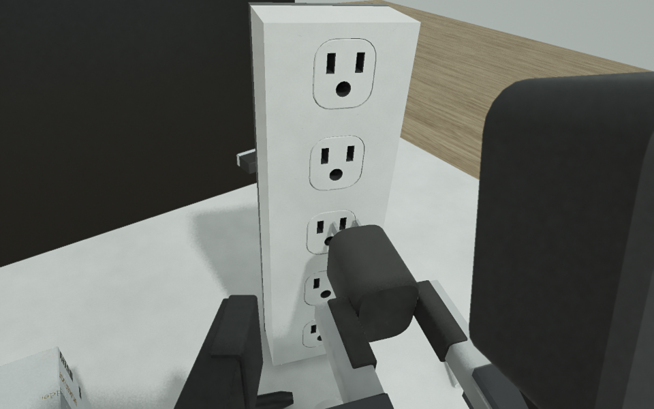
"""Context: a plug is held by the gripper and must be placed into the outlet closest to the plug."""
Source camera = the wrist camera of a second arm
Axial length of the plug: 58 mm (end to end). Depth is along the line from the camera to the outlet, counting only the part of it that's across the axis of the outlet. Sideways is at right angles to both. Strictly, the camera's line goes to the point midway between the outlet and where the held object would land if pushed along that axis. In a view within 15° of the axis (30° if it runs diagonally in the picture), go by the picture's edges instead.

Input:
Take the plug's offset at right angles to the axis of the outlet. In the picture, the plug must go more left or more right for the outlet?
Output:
More left
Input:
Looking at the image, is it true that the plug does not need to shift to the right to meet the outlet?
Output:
Yes
